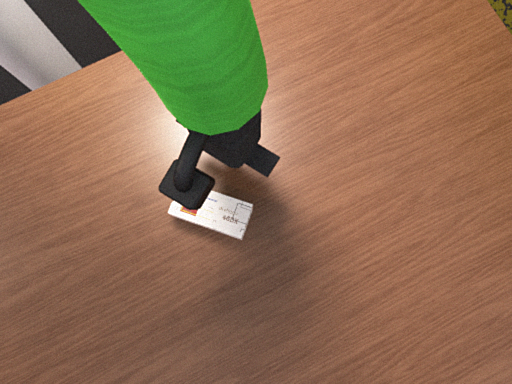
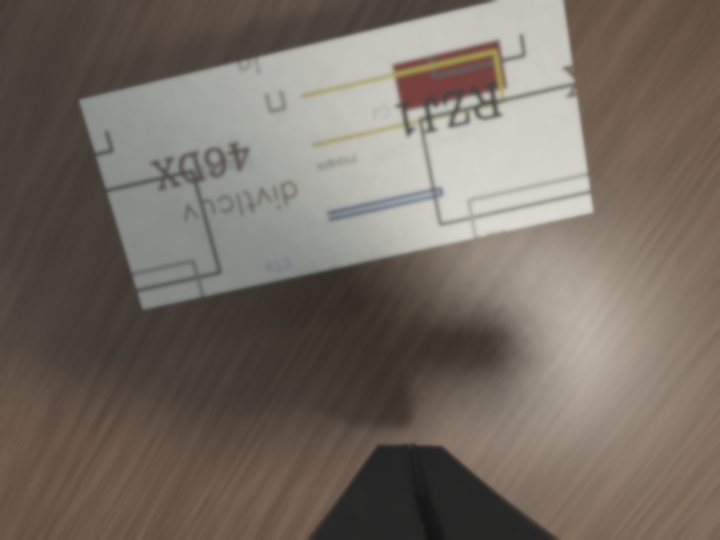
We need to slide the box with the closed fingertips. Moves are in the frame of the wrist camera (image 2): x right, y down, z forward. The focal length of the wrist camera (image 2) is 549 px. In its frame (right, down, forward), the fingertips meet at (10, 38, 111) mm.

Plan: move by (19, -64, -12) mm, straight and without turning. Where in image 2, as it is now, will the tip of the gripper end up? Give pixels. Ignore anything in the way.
(520, 127)

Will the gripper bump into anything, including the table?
Yes
